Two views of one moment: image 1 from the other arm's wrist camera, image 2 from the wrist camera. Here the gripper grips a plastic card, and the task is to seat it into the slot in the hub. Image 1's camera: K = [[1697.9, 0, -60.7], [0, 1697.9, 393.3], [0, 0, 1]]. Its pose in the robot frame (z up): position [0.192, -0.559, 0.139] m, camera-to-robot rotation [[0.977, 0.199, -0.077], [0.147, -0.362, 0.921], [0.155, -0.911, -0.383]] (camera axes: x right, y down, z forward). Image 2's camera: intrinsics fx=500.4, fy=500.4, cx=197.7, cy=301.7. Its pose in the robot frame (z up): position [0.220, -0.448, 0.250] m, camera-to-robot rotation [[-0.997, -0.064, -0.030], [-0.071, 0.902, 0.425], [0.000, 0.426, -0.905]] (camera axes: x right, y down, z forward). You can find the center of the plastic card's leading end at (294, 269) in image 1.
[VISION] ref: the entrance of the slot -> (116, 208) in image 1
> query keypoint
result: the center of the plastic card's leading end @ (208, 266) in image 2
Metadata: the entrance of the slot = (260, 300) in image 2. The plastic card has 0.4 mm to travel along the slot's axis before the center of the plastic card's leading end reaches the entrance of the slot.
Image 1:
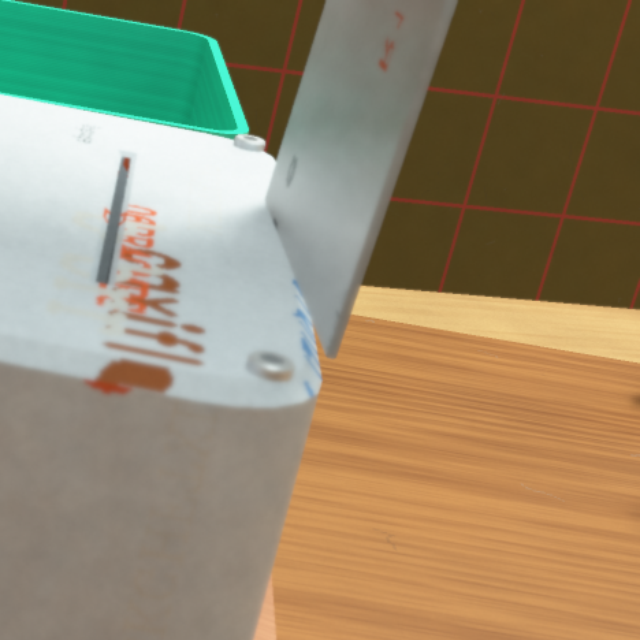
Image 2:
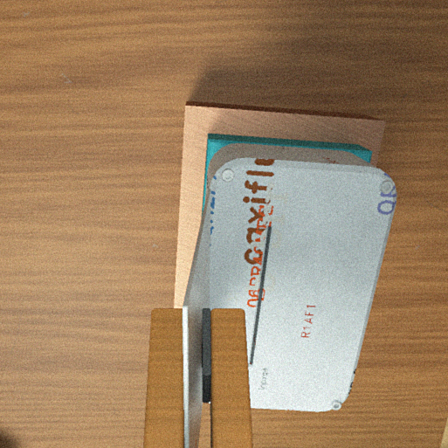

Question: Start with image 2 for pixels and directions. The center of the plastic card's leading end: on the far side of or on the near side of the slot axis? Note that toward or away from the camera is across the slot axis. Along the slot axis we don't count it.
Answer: near side
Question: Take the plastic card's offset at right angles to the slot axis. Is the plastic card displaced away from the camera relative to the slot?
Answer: No
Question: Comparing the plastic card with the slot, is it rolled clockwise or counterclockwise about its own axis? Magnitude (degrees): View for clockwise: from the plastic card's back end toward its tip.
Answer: 4.1° counterclockwise
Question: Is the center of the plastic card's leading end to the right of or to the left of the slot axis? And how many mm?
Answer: 15.8 mm left
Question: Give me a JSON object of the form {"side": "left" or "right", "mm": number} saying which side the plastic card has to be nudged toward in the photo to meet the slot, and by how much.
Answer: {"side": "right", "mm": 15.8}
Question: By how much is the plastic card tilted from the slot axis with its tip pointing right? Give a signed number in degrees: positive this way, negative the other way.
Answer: 3.9
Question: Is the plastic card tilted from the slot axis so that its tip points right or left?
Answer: right
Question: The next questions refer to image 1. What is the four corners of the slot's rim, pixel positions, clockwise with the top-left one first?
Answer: (121, 153), (132, 155), (109, 279), (96, 277)
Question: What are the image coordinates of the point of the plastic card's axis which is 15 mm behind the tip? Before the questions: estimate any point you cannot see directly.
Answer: (338, 132)
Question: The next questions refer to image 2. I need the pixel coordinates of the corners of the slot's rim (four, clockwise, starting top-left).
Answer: (267, 230), (271, 230), (253, 363), (249, 362)
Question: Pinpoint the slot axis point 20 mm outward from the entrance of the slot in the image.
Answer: (267, 327)
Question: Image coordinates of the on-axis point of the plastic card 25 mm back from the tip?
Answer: (204, 297)
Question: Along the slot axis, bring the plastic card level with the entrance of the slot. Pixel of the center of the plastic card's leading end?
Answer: (208, 266)
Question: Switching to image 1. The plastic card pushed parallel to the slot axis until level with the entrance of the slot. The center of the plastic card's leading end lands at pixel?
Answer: (293, 273)
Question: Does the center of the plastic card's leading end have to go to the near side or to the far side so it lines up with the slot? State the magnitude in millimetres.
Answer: 10.7 mm to the far side
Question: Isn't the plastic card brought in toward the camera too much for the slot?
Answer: Yes
